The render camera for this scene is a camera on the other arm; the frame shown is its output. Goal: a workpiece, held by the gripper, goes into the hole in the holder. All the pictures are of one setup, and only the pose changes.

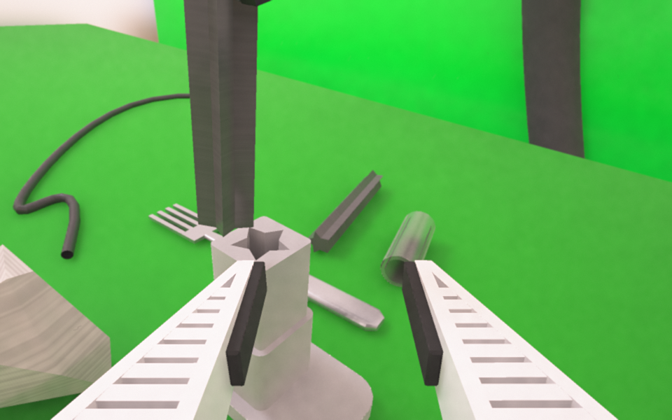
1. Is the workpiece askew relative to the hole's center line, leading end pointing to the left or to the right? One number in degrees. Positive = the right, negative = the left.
-2
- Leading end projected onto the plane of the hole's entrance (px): (229, 259)

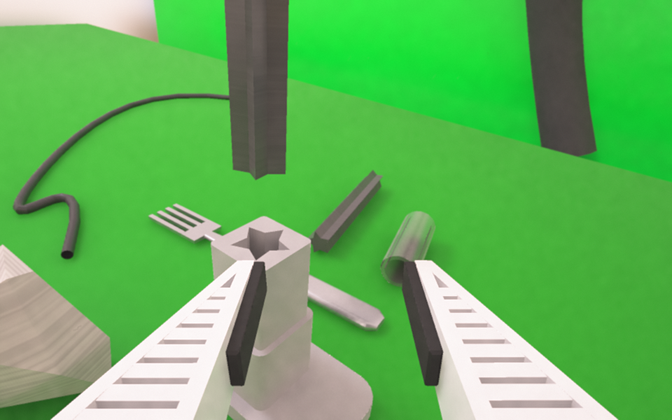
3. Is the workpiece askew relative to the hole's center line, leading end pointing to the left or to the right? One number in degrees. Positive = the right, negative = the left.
0
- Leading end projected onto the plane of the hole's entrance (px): (261, 241)
